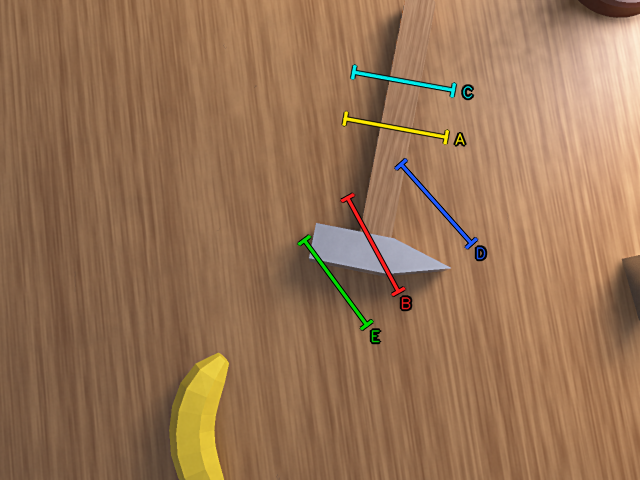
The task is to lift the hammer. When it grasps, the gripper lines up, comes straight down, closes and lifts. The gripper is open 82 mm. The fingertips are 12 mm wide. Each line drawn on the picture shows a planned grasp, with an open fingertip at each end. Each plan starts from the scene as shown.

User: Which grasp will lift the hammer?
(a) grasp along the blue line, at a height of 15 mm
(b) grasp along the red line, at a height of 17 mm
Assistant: (b)
